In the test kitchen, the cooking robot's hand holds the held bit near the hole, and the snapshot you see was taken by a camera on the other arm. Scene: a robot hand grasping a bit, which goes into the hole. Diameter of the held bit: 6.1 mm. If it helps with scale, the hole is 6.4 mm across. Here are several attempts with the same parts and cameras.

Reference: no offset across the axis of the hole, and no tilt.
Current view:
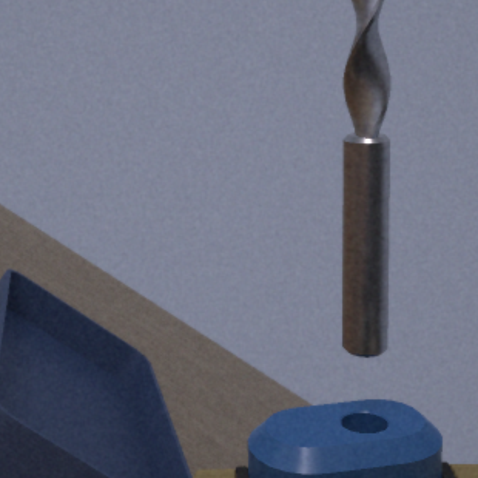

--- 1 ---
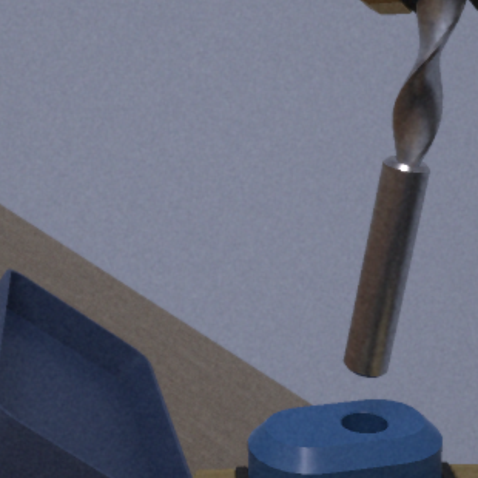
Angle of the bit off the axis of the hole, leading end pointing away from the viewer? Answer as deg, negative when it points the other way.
3

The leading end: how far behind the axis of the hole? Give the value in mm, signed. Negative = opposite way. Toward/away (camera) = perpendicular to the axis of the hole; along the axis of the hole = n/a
-0.1

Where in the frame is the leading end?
(364, 368)

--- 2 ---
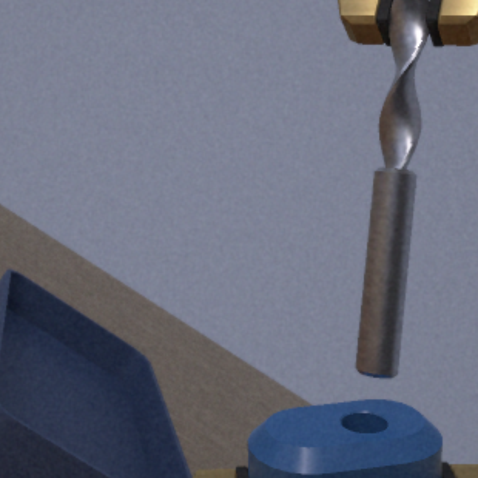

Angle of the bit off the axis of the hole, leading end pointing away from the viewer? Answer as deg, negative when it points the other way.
-14

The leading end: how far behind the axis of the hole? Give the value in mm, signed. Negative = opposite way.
6.1

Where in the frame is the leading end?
(376, 374)

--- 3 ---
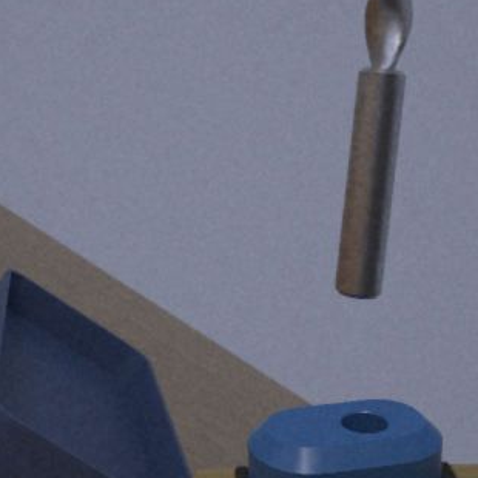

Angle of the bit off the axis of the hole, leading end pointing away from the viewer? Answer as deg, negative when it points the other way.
-7

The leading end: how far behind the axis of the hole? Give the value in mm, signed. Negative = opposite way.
-3.0

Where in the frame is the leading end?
(357, 294)
